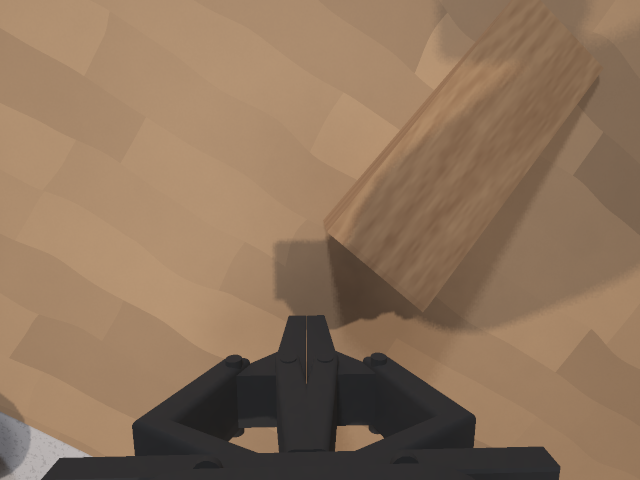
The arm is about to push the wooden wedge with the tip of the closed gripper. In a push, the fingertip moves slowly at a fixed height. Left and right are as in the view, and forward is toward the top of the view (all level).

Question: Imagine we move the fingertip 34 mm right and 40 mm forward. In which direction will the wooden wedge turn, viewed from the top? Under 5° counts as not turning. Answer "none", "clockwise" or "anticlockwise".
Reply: none
